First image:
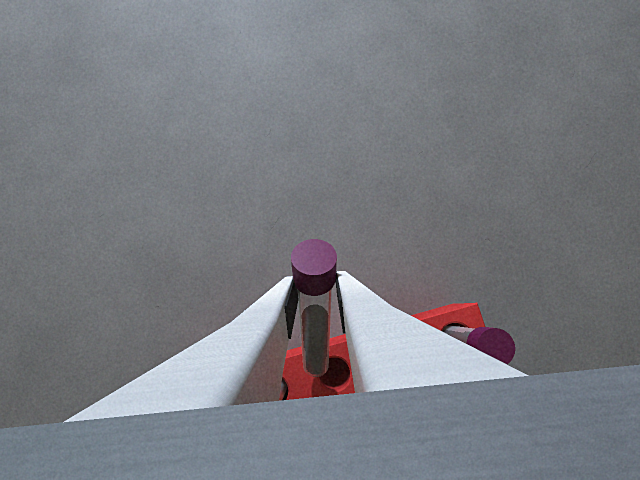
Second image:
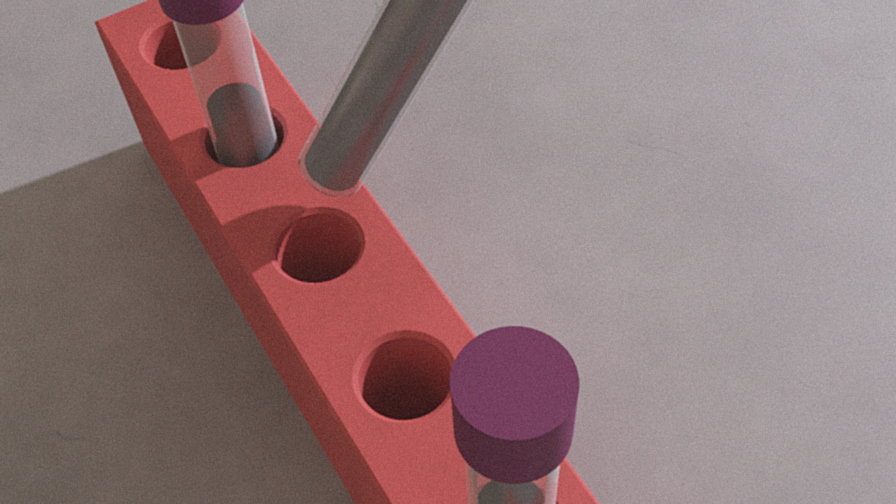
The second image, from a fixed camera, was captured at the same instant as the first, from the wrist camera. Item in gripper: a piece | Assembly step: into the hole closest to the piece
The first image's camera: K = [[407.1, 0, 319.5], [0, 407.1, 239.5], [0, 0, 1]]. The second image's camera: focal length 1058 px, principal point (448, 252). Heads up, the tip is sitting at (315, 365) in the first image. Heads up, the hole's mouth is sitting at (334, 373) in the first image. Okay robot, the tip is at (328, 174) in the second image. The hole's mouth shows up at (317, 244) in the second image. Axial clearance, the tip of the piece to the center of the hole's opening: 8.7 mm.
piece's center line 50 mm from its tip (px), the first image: (315, 320)
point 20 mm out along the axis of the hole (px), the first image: (335, 379)
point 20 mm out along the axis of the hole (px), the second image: (303, 184)
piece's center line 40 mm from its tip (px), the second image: (411, 29)
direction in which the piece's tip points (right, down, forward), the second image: [-0.46, 0.63, 0.63]
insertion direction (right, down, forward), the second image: [0.04, 0.58, 0.81]
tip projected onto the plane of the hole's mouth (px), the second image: (333, 200)
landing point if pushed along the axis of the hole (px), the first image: (315, 363)
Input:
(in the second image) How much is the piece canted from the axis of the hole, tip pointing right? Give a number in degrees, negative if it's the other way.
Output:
-31
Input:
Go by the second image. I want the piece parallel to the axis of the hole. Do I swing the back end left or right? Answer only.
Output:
left
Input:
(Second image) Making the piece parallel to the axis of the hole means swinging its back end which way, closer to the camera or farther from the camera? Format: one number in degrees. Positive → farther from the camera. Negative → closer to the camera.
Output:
-1
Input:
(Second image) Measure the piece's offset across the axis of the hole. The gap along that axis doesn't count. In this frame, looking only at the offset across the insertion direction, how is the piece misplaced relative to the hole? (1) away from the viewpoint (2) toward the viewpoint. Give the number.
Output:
1
